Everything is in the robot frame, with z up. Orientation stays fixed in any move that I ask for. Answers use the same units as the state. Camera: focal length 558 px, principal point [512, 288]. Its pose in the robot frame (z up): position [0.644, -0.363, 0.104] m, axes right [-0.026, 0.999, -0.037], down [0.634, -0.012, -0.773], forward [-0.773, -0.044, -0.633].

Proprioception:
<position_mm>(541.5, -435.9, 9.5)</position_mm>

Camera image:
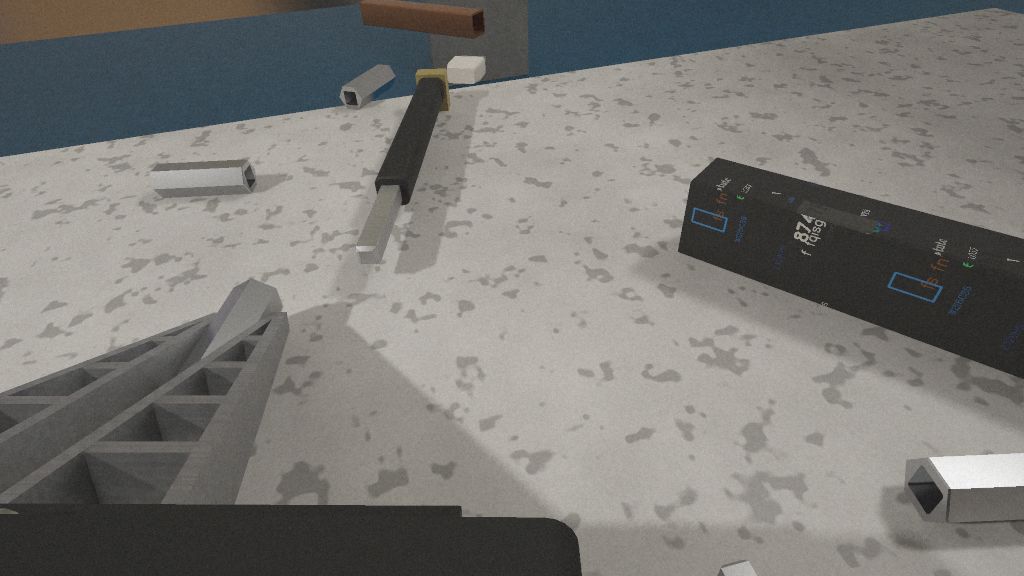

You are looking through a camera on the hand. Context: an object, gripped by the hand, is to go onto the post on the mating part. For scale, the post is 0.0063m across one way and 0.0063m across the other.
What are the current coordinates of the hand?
(541.5, -435.9, 9.5)
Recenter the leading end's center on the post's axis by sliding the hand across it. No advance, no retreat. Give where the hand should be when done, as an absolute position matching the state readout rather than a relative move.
(541.5, -411.6, 8.3)
